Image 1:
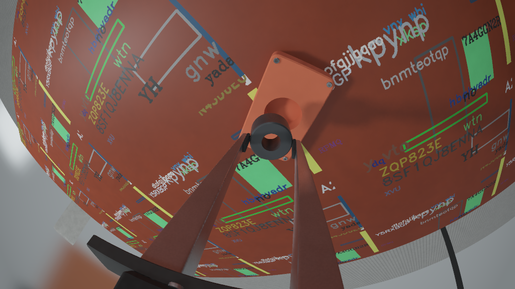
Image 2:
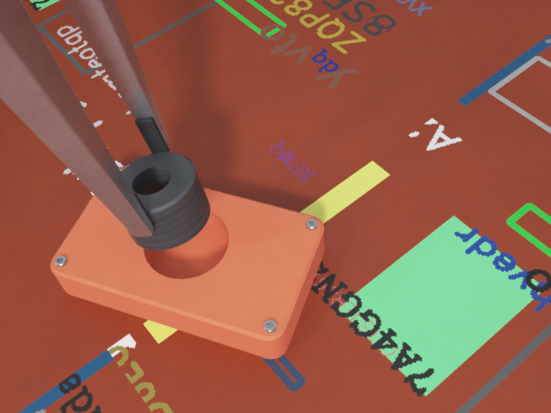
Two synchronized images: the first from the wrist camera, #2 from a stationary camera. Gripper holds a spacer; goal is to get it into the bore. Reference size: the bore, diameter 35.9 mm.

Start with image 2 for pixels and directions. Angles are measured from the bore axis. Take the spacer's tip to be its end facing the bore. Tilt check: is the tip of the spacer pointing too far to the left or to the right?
right

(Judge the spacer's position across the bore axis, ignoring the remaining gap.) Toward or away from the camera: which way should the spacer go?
Away from the camera

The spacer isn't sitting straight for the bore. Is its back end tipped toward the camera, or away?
Away

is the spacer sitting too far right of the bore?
no

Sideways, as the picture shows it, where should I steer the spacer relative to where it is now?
Further right

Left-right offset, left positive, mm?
3 mm
